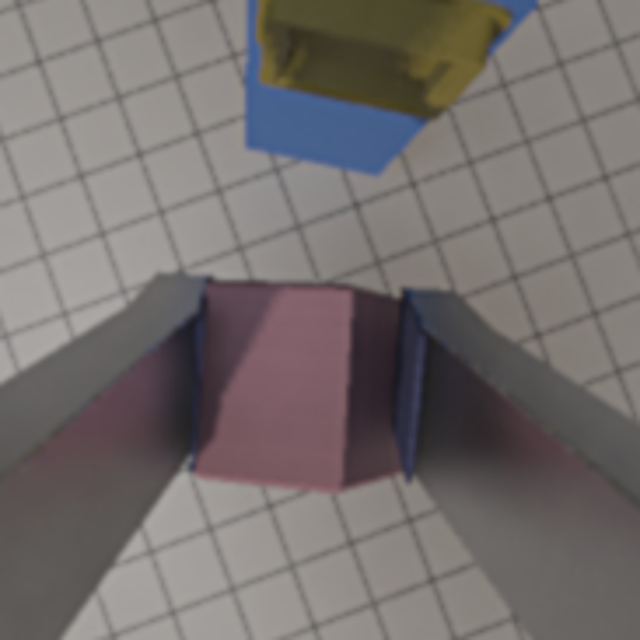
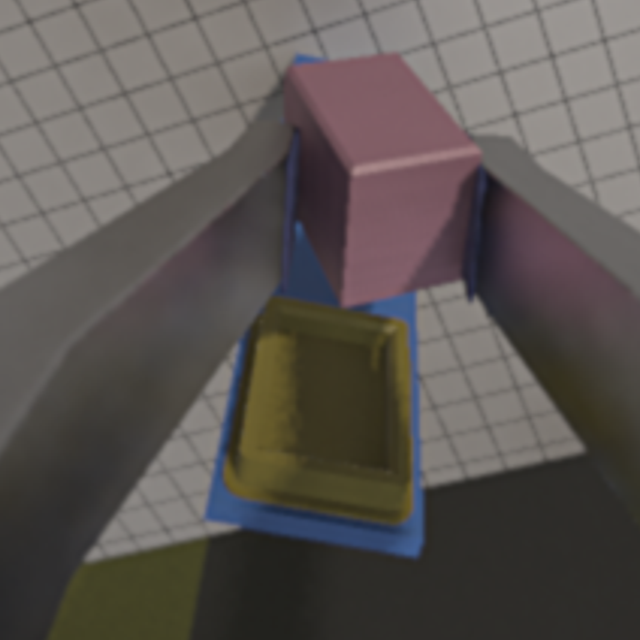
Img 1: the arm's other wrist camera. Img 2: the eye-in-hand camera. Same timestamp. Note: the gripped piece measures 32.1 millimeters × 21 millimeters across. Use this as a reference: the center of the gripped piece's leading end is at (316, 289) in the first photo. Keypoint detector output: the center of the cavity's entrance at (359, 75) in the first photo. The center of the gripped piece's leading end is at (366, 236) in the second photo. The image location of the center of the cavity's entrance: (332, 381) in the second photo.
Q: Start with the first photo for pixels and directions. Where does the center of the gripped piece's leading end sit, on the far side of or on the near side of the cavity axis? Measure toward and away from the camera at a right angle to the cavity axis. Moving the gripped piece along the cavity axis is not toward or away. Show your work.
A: The first photo: leading end at (316, 289), cavity at (359, 75)
The second photo: leading end at (366, 236), cavity at (332, 381)
Let g be the gap along the axis, d the offset away from the first photo's camera, and s the offset to the right in the first photo
s ≈ 0.2 mm
In the first photo it looks 31.5 mm out along the axis: 0.97 g + 0.23 d = 31.5
In the second photo it looks 24.7 mm out along the axis: 0.7 g + 0.7 d - 0.14 s = 24.7
Solving: g = 31.6 mm, d = 3.7 mm
So: Far side

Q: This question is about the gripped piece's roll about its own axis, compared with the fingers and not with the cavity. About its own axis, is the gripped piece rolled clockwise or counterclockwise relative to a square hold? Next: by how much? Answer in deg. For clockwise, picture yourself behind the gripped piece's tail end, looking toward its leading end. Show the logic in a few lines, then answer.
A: Across its leading end, its midline runs from (255, 287) to (380, 292)
Square in the fingers, that would run from (250, 285) to (382, 293)
So it's rolled about 22° counterclockwise
So: Counterclockwise, 22 degrees

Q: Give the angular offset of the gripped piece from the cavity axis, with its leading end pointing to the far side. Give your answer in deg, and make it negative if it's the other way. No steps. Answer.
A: 1

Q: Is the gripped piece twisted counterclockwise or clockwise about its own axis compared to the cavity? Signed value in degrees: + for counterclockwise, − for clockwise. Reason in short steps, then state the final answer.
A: Across its leading end, its midline runs from (255, 287) to (380, 292)
Matched to the cavity, that would run from (250, 285) to (382, 293)
So it's rolled about 23° counterclockwise
So: 23

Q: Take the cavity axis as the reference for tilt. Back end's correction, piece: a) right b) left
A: b

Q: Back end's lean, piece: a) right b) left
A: a
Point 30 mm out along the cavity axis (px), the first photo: (317, 278)
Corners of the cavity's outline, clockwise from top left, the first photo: (288, 29), (457, 65), (417, 113), (280, 84)
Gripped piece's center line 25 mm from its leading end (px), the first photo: (306, 463)
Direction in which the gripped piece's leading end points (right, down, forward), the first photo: [0.06, -0.99, 0.11]
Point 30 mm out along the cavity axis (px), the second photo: (366, 256)
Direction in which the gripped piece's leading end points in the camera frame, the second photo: [-0.06, 0.86, 0.50]
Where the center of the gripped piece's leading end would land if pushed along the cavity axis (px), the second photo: (331, 366)
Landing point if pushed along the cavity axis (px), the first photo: (359, 81)

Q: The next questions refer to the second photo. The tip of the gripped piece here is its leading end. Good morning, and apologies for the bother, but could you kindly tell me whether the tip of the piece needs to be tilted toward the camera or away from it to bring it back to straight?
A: Toward

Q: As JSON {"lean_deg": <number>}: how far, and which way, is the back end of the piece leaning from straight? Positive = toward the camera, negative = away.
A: {"lean_deg": 3}
